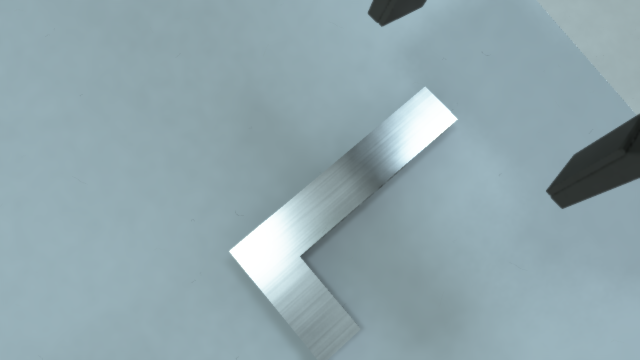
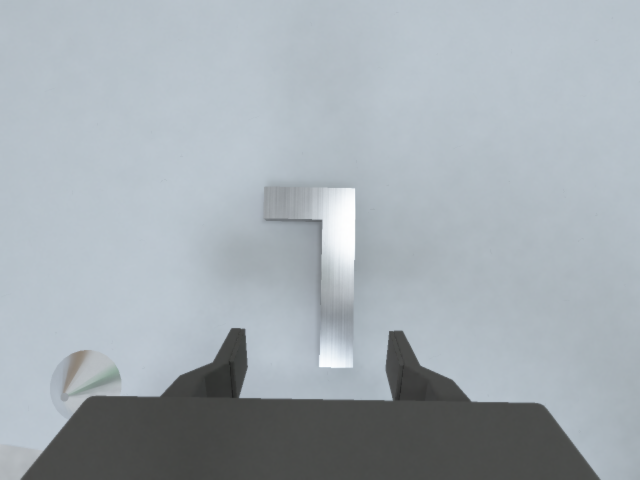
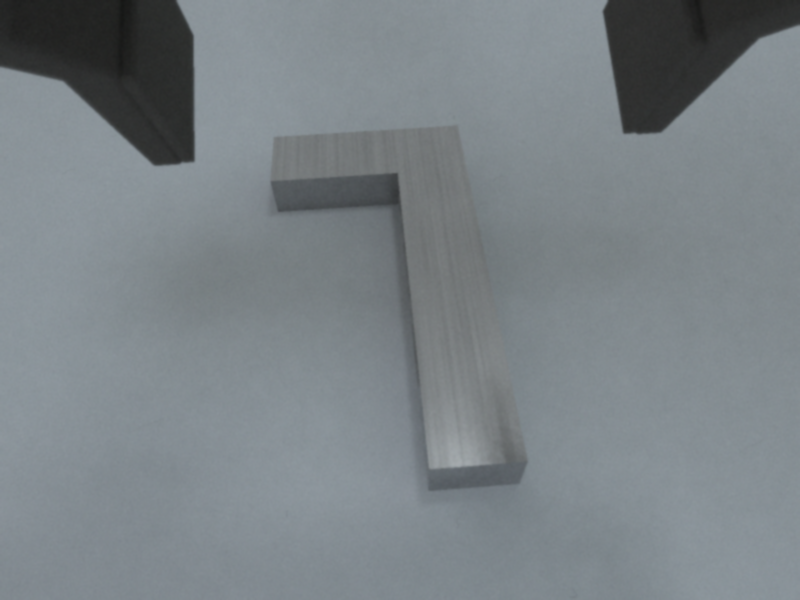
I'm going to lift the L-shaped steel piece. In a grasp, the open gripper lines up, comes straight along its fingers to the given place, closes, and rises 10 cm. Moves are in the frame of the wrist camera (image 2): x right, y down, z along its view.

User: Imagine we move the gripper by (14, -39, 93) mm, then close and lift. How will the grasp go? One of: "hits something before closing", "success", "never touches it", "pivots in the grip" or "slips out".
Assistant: success
